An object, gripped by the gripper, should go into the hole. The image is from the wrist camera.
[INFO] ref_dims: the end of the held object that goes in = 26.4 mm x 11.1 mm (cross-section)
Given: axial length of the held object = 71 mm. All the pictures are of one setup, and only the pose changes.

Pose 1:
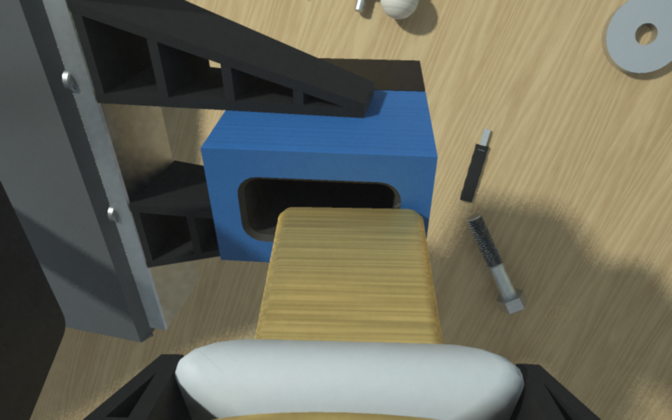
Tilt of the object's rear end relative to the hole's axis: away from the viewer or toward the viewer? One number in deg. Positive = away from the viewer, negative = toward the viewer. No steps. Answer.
4
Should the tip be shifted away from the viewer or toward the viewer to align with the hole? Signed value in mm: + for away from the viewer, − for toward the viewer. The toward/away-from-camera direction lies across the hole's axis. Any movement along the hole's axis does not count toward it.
-1.9
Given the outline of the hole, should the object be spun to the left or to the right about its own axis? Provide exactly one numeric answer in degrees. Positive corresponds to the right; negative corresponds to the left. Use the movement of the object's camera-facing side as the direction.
0
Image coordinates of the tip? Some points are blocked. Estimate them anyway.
(350,229)
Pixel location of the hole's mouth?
(318,213)

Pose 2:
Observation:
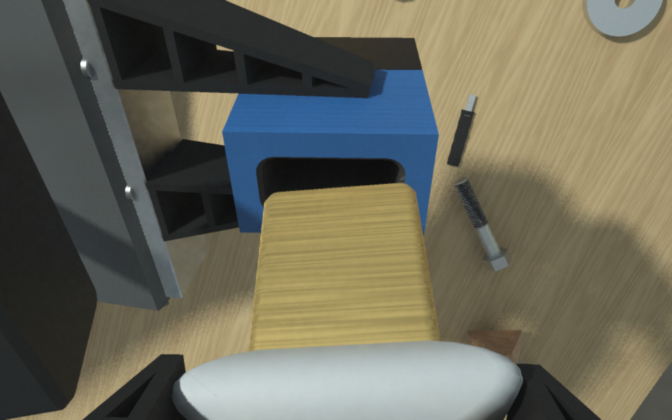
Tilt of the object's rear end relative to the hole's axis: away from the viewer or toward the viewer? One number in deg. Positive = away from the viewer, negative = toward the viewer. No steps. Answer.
10
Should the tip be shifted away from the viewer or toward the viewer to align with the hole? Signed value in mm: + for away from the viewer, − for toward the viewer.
5.1
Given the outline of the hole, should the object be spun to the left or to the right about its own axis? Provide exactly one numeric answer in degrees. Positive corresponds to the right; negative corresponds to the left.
5
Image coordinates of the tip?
(341,207)
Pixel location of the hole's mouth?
(330,187)

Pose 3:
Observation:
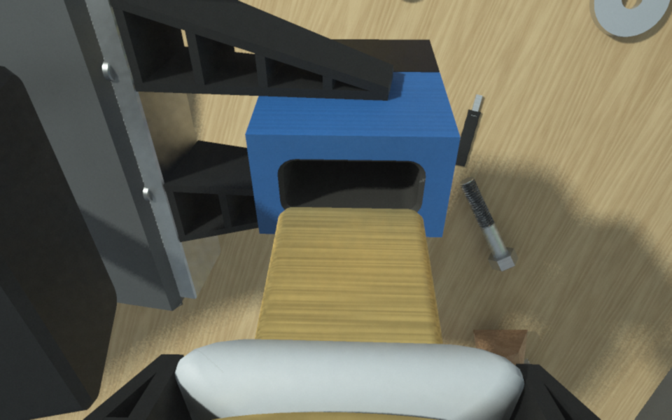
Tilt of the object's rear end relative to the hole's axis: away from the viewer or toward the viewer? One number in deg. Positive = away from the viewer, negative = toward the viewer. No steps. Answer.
0
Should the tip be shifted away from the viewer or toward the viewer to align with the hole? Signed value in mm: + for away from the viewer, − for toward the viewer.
0.0
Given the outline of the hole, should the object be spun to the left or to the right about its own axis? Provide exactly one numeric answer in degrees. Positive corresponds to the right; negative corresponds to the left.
0
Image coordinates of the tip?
(350,229)
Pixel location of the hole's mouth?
(351,189)

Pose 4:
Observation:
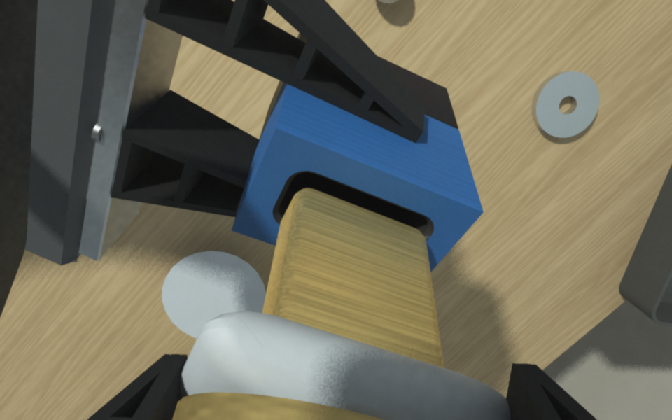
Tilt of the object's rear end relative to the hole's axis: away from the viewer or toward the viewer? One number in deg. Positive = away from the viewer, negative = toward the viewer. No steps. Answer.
0
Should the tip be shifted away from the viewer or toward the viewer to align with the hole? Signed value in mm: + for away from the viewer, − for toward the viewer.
0.3
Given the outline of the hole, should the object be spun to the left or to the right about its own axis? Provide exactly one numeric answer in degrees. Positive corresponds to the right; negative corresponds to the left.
0
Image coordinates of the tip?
(353,228)
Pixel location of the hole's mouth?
(353,221)

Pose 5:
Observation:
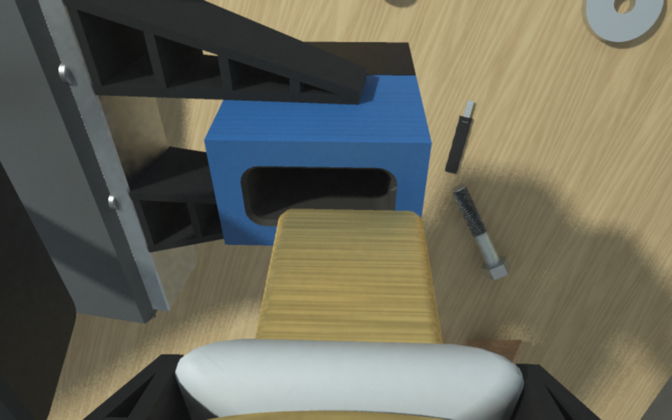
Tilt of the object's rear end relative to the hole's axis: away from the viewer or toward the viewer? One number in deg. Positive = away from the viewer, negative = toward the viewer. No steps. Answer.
0
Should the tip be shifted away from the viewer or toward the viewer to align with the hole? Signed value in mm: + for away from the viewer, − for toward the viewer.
-2.2
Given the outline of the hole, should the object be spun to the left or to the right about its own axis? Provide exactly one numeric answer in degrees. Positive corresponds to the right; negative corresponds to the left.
0
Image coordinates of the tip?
(350,231)
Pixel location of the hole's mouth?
(319,198)
